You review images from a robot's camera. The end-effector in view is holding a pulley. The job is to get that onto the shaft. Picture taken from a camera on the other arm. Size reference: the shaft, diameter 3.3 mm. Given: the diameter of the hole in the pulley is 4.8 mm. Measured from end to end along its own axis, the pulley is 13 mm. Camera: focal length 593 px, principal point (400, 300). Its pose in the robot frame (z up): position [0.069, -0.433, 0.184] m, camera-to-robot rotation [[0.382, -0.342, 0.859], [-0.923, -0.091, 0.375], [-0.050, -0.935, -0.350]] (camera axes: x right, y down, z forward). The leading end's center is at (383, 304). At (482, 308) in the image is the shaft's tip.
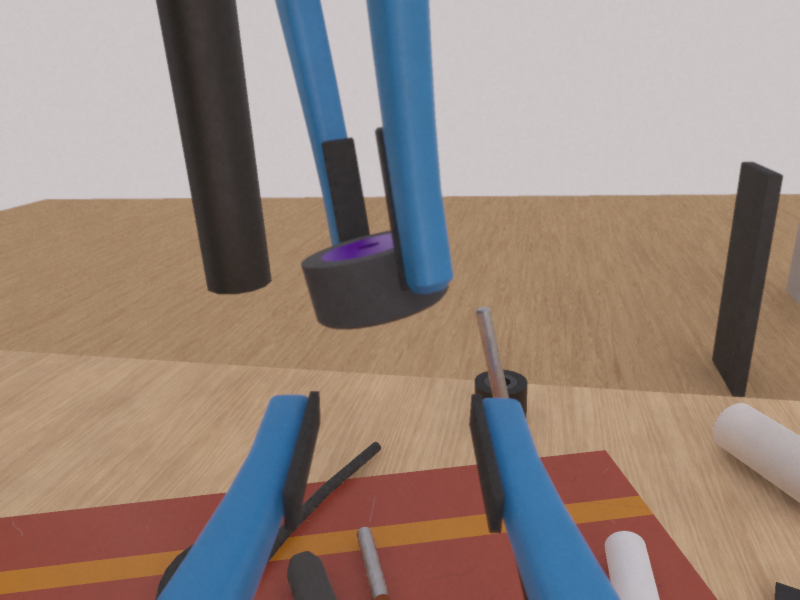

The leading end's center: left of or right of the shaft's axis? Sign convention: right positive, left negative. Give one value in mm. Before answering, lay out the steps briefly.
Leading end at (383, 304), shaft at (482, 308)
Gap along the axis ≈ 5.1 mm
Pushed straight on, it lands at (389, 326)
Its miss has a component of 94.5 px left
Scale that way ≈ 4.7 px/mm
Offset = 94.5 / 4.7 = 20.1 mm
So: -20.1
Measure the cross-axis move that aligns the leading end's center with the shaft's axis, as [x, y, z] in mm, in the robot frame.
[6.0, -19.0, 3.9]
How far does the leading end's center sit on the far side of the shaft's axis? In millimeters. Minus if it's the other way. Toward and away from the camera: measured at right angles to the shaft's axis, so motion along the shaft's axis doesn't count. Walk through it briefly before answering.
Leading end at (383, 304), shaft at (482, 308)
Gap along the axis ≈ 5.1 mm
Pushed straight on, it lands at (389, 326)
Its miss has a component of 3.5 px away from the camera
Scale that way ≈ 1.45 px/mm
Offset = 3.5 / 1.45 = 2.4 mm
So: 2.4
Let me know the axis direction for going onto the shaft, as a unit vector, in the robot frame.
[0.00, -0.20, -0.98]
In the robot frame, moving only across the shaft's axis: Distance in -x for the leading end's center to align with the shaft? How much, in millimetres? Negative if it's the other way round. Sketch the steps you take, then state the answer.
Move right ≈ 20.1 mm, along [0.41, -0.90, 0.18]
Move away from the camera ≈ -2.4 mm, along [0.91, 0.40, -0.08]
x: 20.1 × 0.41 + -2.4 × 0.91 = 6.1 mm
So: -6.1
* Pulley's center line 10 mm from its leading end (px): (371, 260)
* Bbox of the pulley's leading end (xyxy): [318, 282, 449, 331]
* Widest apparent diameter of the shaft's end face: 11 px
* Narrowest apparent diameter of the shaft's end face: 3 px
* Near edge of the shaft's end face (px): (482, 310)
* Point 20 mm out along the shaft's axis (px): (462, 216)
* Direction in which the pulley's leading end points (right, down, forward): [0.23, 0.93, 0.27]
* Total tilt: 0°
